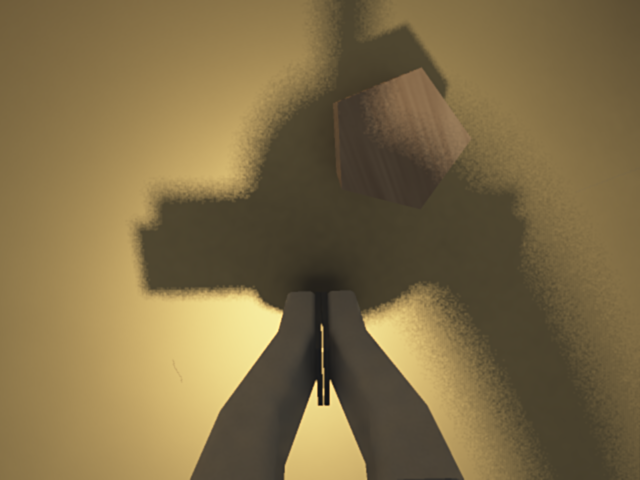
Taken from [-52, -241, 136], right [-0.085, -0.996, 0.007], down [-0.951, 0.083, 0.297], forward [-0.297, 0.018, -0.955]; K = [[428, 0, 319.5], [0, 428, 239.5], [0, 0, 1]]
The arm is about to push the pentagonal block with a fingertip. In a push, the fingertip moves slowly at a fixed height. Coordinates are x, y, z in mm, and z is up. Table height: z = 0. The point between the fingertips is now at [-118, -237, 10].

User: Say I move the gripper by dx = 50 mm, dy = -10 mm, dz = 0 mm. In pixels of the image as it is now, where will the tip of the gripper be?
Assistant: [341, 162]

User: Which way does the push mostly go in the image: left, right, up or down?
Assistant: up

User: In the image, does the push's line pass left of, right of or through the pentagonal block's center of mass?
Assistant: Left of it

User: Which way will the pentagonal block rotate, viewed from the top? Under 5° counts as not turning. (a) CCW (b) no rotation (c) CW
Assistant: c

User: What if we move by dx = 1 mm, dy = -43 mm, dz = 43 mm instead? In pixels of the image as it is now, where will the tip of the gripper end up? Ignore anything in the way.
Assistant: [510, 388]
